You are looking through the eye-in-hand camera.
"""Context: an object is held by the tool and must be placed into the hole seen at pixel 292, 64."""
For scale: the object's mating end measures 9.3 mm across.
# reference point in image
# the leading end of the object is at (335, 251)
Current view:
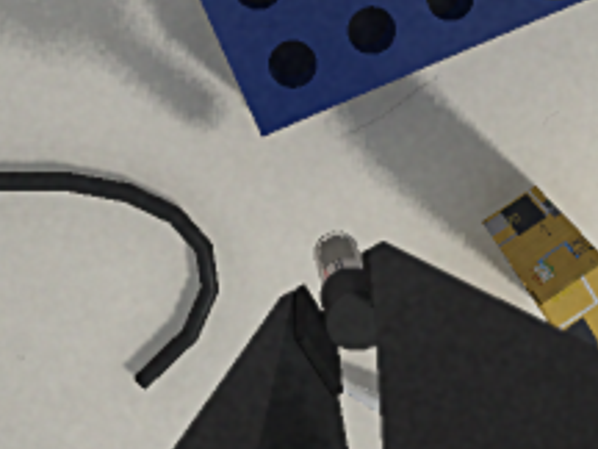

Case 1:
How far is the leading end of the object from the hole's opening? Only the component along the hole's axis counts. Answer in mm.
Can't tell exactly from nearly end-on: roughly 1 to 21 mm. A look from the side would help.
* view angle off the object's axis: 20.3°
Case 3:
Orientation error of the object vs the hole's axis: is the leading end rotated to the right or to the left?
left
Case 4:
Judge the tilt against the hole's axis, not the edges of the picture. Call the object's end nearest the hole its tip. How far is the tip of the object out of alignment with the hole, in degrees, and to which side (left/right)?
2.7 degrees, left
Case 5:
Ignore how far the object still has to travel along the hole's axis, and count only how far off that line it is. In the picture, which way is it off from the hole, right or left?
right
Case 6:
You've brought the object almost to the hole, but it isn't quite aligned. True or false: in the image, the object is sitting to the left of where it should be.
False
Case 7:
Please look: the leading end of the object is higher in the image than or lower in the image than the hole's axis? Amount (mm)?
lower, 37.9 mm
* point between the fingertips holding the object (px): (349, 294)
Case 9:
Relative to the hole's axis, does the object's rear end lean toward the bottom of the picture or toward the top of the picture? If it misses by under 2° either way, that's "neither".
neither
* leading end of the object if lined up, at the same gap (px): (293, 69)
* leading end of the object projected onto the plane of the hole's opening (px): (333, 239)
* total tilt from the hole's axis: 2.8°
